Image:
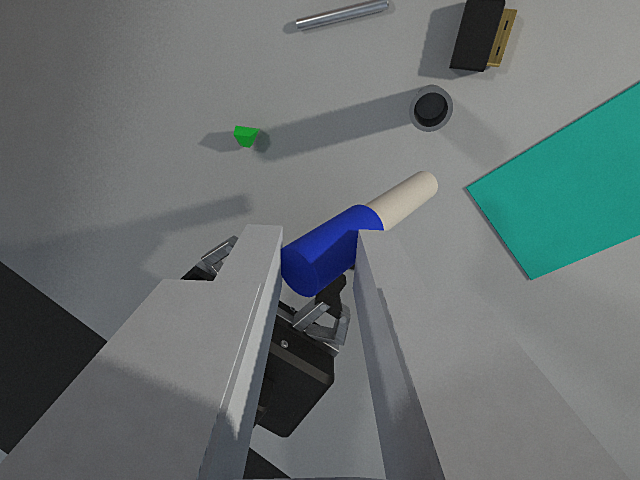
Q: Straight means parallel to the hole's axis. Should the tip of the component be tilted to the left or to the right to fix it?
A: The tip should be tilted to the left.

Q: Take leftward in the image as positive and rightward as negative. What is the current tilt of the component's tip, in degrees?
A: -24°

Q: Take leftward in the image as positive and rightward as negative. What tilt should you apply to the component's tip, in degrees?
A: 24°

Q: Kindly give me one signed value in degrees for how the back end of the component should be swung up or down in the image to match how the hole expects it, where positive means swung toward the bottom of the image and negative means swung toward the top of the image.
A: -5°

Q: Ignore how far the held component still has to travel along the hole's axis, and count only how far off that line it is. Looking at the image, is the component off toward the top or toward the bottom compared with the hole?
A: It's off toward the bottom of the image.

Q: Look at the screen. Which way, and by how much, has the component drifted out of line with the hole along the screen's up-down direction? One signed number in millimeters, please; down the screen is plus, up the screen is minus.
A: +35 mm

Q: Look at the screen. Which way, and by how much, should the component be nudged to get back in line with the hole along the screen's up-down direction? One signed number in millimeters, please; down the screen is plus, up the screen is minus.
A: -35 mm
